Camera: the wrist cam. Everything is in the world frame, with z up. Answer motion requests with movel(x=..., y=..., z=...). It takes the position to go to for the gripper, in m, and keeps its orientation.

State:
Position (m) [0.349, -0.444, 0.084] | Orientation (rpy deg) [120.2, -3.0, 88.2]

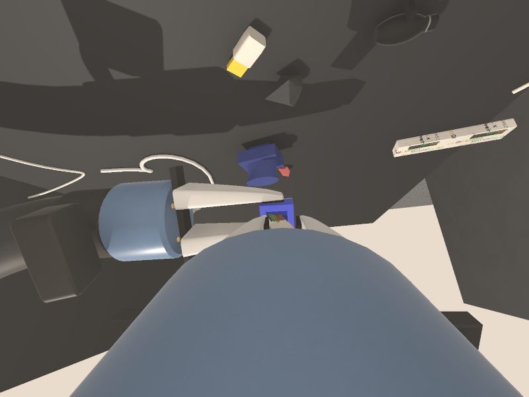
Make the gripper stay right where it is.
movel(x=0.349, y=-0.444, z=0.084)
